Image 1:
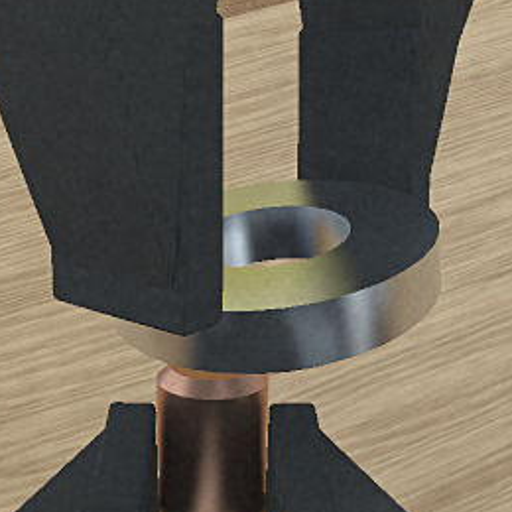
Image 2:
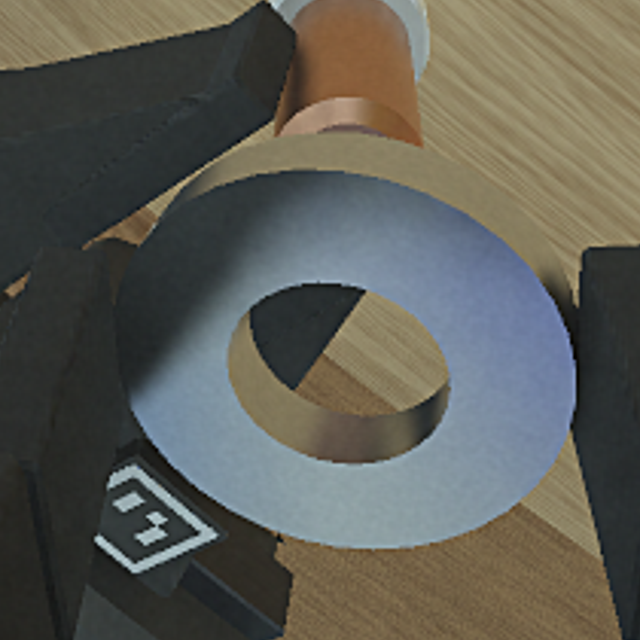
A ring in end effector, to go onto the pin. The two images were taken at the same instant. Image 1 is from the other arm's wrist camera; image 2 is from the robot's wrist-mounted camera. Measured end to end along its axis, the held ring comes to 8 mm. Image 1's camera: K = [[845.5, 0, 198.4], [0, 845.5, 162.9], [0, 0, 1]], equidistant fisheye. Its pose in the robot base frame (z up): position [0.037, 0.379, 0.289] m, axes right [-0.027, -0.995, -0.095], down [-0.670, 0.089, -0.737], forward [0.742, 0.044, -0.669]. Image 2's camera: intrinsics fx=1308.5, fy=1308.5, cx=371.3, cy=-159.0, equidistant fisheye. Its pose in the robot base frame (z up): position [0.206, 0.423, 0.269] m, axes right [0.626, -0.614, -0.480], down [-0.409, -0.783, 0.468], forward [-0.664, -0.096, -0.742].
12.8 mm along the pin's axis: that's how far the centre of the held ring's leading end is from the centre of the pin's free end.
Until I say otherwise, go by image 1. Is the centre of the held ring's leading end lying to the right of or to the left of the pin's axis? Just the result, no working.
right

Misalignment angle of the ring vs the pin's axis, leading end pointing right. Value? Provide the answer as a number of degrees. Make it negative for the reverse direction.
7

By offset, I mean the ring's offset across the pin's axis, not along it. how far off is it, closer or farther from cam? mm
closer, 5.9 mm

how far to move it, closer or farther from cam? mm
farther, 5.9 mm

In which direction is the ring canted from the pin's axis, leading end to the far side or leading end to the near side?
far side

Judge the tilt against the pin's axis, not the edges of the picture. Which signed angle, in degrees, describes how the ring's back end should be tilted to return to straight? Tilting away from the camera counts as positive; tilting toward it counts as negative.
+9°
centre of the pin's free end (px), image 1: (212, 364)
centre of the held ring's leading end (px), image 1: (276, 290)
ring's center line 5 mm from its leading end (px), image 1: (272, 255)
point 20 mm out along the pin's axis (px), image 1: (213, 227)
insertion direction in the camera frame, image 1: [0.00, 0.99, 0.13]
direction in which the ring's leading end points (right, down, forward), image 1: [0.13, 0.95, 0.27]
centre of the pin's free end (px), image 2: (348, 176)
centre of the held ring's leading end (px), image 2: (353, 331)
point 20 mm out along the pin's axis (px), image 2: (349, 280)
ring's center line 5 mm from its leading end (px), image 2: (343, 359)
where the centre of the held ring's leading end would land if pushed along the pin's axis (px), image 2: (352, 263)
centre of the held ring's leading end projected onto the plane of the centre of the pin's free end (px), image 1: (274, 380)
